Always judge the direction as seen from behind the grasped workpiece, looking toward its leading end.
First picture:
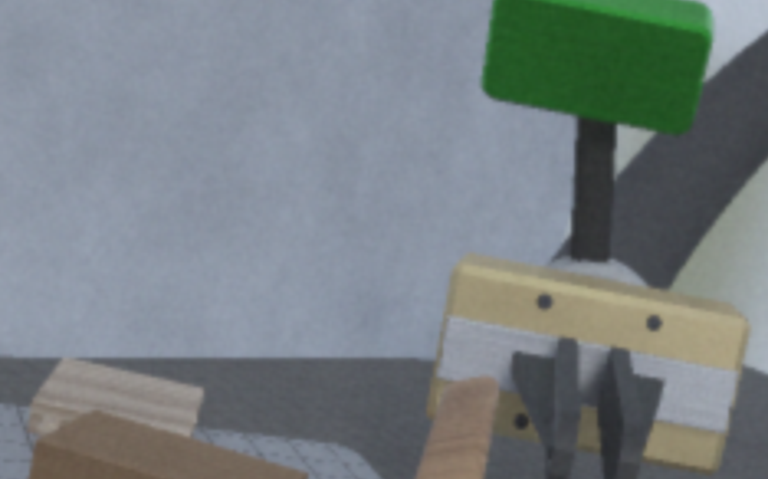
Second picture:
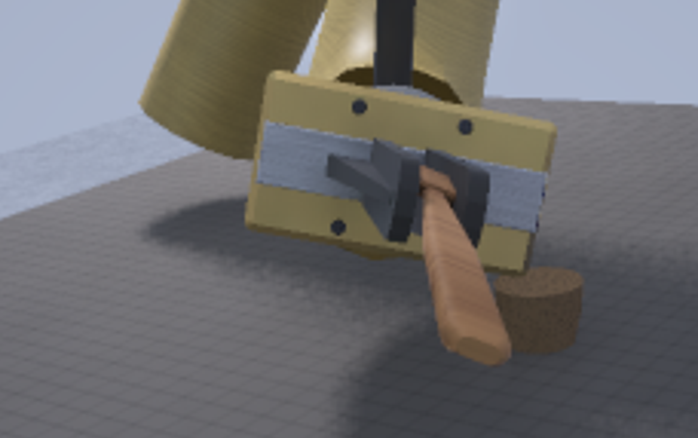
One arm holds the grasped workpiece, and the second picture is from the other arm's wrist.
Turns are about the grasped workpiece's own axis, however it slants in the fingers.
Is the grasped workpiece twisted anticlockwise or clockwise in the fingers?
anticlockwise

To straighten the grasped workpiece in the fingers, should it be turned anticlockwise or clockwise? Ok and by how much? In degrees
12° clockwise
